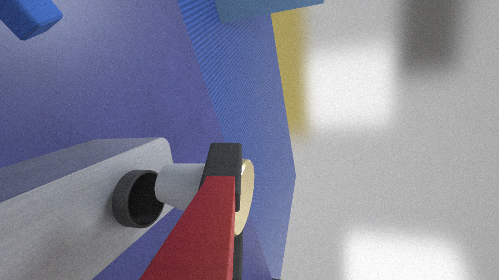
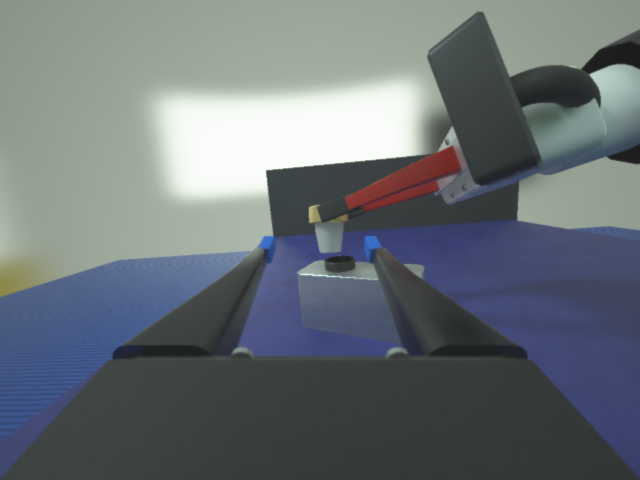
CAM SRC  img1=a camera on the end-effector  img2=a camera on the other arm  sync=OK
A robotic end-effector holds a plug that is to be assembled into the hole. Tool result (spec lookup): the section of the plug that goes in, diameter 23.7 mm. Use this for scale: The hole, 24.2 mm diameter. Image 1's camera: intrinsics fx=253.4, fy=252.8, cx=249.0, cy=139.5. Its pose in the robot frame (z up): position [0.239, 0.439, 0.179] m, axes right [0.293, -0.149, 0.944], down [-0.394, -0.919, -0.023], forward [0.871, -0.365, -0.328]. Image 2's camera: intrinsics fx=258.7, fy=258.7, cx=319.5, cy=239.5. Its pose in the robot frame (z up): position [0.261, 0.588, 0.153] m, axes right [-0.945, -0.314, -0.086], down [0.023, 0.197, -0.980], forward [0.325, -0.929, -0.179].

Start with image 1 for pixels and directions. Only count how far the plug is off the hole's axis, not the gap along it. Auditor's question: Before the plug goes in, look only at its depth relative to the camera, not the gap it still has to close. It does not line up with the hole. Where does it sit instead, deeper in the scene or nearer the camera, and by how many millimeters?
Deeper in the scene, 1.6 mm
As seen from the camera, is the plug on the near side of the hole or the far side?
far
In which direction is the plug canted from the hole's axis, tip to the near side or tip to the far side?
near side
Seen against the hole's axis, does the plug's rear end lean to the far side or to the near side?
far side
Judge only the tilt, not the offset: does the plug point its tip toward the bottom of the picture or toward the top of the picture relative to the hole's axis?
up
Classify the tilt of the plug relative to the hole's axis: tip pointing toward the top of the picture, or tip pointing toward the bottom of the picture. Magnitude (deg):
up, 7°
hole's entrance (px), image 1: (148,198)
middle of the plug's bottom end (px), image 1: (166,182)
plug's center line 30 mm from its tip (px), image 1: (226,193)
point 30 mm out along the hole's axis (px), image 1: (204,202)
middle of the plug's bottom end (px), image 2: (330,252)
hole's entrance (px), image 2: (339,259)
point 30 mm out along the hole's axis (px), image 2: (336,225)
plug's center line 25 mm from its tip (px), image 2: (329,222)
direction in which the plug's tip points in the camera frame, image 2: [0.05, 1.00, 0.01]
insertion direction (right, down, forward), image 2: [0.09, 0.98, 0.18]
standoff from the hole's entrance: 7.9 mm
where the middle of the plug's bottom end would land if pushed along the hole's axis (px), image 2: (331,260)
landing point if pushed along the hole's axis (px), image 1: (152,181)
